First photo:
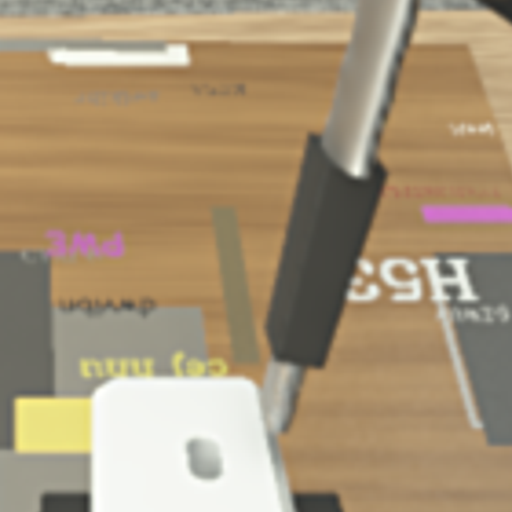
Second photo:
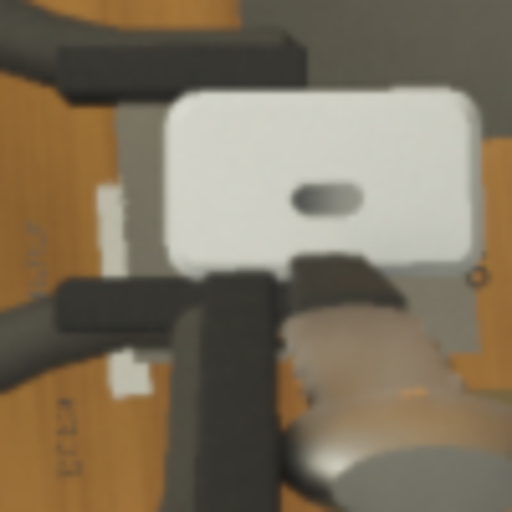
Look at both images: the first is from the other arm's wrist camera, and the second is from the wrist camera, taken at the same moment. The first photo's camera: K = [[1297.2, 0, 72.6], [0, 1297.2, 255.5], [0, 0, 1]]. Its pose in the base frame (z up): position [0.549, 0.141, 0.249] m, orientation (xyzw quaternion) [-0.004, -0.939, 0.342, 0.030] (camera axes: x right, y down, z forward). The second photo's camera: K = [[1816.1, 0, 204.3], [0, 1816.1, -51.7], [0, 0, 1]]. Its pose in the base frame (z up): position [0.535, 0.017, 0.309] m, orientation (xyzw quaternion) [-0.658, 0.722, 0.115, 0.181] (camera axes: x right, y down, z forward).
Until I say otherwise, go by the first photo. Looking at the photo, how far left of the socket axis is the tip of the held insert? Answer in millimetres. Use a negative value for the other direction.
-5.9
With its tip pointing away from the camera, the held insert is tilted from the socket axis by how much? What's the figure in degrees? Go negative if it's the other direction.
-6
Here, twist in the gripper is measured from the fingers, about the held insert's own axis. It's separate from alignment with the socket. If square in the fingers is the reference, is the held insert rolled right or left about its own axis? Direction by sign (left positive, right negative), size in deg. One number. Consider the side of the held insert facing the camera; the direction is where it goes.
0
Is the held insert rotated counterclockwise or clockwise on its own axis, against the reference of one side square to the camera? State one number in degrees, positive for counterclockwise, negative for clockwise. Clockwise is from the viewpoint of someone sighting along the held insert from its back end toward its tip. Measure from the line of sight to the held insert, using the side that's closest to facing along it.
15
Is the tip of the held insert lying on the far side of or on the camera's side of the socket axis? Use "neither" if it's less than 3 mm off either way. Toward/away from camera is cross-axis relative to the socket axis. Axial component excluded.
neither
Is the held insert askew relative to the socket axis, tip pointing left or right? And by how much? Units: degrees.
10° left
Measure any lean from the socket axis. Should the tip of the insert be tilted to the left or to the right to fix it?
The tip should be tilted to the right.
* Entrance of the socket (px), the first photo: (205, 456)
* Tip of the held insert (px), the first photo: (274, 416)
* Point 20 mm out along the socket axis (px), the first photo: (214, 263)
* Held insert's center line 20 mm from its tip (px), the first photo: (331, 211)
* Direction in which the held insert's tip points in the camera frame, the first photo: [-0.18, 0.90, 0.39]
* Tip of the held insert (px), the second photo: (320, 263)
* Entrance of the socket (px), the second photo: (328, 199)
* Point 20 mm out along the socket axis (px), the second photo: (336, 195)
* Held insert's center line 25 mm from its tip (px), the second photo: (353, 329)
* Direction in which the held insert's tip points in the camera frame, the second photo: [-0.04, -0.03, 1.00]
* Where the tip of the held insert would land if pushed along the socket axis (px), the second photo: (318, 262)
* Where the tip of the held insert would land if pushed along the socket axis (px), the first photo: (270, 463)
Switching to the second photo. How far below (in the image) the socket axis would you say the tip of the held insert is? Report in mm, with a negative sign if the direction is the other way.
5.9
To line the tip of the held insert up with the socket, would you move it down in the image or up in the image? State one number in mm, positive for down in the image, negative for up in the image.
-5.9
